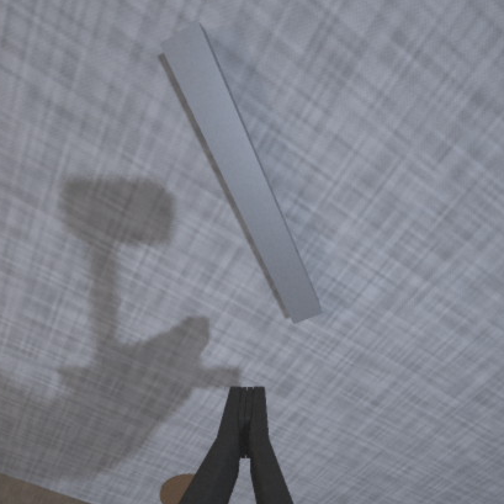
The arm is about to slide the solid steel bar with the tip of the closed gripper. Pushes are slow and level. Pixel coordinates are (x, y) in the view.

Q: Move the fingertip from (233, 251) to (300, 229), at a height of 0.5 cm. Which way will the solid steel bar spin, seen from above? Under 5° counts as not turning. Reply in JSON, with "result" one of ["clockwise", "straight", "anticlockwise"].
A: {"result": "anticlockwise"}
